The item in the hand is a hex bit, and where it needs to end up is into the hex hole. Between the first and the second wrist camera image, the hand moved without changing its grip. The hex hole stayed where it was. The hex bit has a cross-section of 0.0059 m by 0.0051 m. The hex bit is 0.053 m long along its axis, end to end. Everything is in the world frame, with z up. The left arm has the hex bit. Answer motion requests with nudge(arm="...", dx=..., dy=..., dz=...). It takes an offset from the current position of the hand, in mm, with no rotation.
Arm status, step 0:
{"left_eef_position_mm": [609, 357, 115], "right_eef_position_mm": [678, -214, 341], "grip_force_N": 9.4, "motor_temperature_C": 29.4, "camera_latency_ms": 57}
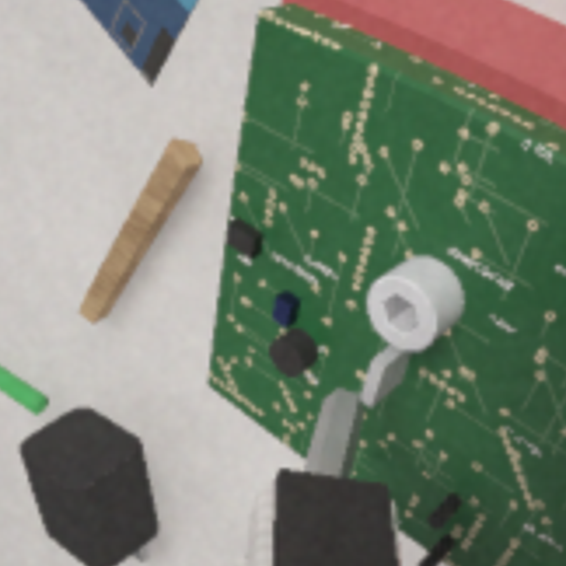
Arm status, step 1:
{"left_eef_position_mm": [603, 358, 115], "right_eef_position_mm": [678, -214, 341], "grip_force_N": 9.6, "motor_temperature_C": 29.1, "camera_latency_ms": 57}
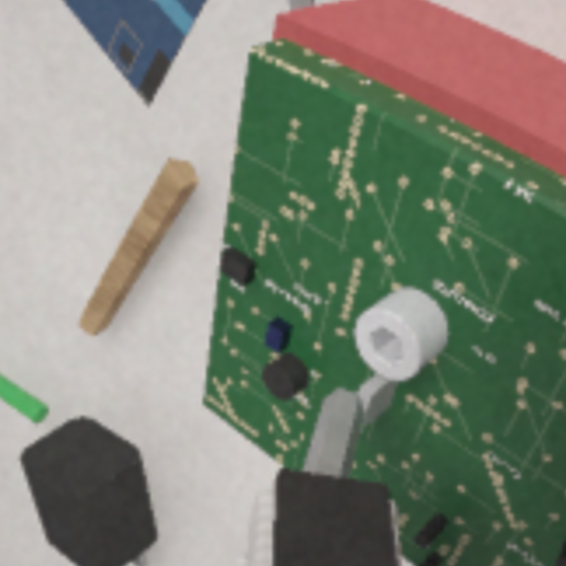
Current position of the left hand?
[603, 358, 115]

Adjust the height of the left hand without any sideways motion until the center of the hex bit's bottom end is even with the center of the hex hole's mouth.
nudge(arm="left", dx=0, dy=0, dz=-12)

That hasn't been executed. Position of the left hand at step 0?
[609, 357, 115]

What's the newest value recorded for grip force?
9.6 N

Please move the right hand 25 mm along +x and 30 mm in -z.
nudge(arm="right", dx=25, dy=0, dz=-30)
